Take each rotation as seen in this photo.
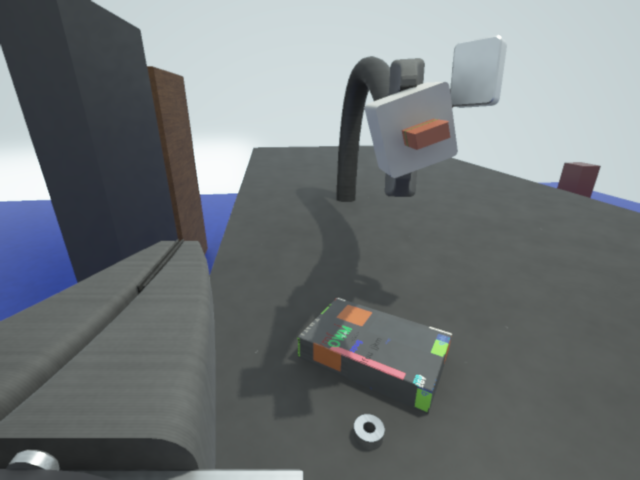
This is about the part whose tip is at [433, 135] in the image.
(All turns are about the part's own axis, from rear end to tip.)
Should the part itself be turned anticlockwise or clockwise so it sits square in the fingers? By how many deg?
19° clockwise
